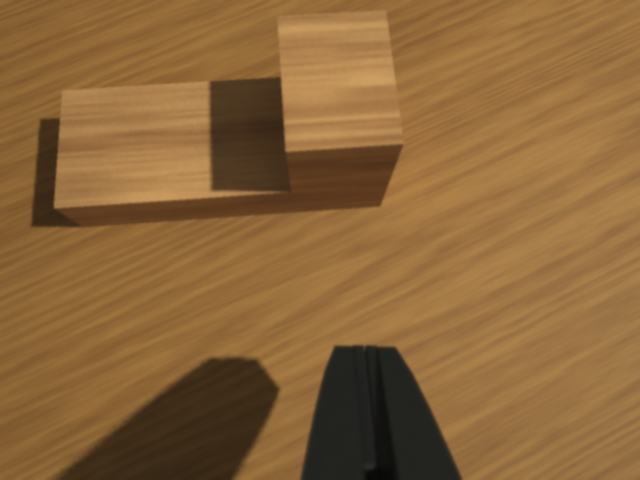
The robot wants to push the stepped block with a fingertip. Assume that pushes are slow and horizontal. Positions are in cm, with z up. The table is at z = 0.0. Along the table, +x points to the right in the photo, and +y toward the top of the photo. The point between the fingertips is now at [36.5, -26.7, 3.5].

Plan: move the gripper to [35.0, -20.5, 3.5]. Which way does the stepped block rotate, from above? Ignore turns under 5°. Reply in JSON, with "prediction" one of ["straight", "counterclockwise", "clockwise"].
{"prediction": "counterclockwise"}

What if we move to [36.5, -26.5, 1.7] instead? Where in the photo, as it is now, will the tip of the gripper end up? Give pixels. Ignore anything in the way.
[356, 359]
